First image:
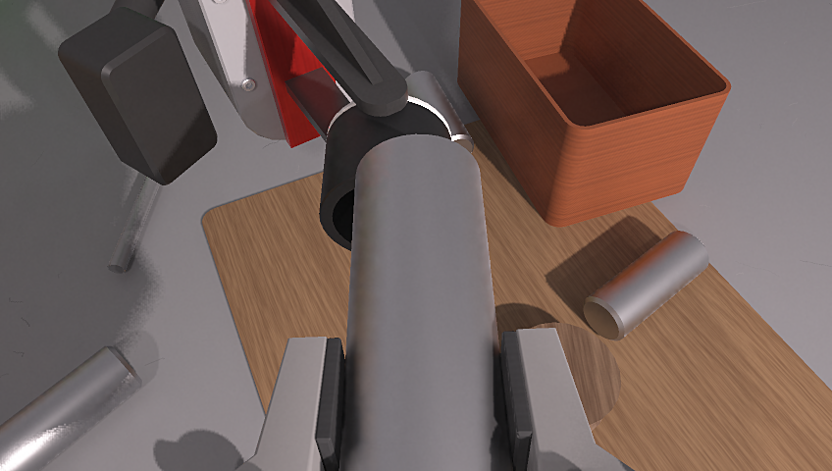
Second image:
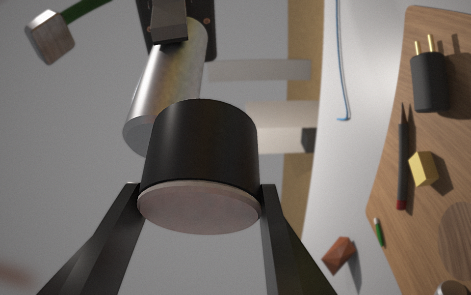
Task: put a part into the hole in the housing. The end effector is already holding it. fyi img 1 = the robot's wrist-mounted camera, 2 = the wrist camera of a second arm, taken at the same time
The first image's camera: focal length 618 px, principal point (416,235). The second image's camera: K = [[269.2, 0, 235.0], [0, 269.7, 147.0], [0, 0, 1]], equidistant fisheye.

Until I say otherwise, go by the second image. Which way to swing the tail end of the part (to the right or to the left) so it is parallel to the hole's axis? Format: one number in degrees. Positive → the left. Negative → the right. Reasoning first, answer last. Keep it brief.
Leading end at (156,144)
50 mm back along its center line: (176,61)
If it were straight, that would be at (176,61)
The difference has a component of 0.0 px to the left
At about 2.02 px/mm, that's 0.0 / 2.02 = 0.0 mm
Its tail end leans asin(0.0 / 50) = 0° that way
So: 0

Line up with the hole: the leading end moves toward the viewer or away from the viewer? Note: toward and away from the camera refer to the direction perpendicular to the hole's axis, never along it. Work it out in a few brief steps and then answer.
The second image: leading end at (156,144), hole at (204,135)
The first image: leading end at (417,173), hole at (388,219)
Let g be the gap along the axis, d the offset away from the second image's camera, and s the offset to the right in the second image
s ≈ -16.1 mm
In the second image it looks -4.7 mm out along the axis: 0.79 g - 0.61 d - 0.07 s = -4.7
In the first image it looks 6.4 mm across the axis (right is positive): 0.94 d + 0.34 s = 6.4
Solving: g = 2.4 mm, d = 12.6 mm
So: toward

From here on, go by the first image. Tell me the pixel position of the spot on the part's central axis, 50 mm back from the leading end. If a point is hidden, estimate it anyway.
(423,384)

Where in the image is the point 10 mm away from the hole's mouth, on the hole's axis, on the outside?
(388,252)

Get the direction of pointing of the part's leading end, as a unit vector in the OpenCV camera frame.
[-0.02, -0.79, 0.61]

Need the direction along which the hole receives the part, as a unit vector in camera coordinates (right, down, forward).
[-0.02, -0.79, 0.61]

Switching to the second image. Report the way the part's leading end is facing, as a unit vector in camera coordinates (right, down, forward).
[0.00, 0.81, -0.58]

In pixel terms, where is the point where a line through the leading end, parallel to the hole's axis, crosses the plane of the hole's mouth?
(155,149)

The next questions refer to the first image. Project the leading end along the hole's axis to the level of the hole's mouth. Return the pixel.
(417,165)
